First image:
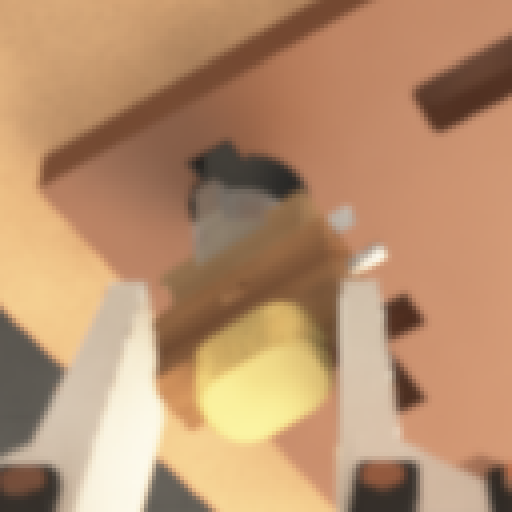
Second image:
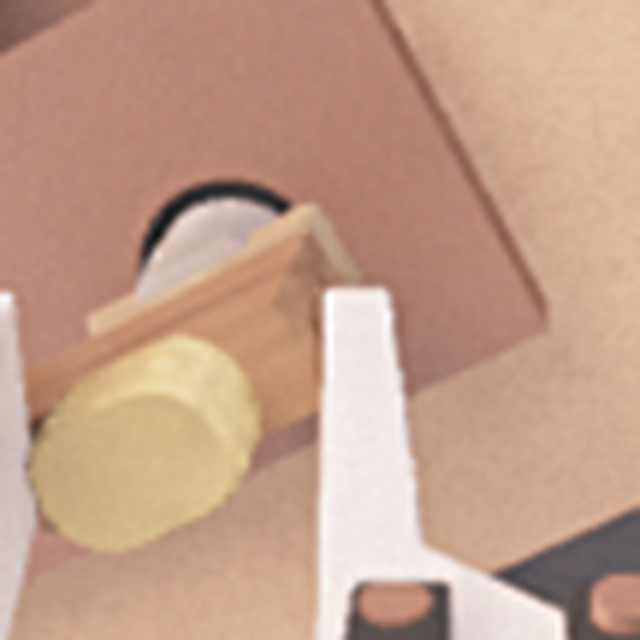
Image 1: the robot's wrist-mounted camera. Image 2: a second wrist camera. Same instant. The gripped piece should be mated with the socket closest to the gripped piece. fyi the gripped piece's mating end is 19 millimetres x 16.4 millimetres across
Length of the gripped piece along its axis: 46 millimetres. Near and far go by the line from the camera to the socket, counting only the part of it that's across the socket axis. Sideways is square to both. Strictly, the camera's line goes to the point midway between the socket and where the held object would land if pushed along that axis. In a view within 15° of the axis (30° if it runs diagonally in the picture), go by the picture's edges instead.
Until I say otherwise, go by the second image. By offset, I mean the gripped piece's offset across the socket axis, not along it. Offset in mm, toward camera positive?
2.0 mm
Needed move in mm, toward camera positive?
-2.0 mm
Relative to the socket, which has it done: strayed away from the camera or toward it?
toward
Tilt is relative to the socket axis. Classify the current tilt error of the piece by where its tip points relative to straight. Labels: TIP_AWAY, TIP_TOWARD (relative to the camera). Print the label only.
TIP_TOWARD
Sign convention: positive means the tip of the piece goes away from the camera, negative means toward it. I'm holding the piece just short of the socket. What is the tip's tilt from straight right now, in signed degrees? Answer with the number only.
-7
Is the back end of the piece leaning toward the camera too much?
No
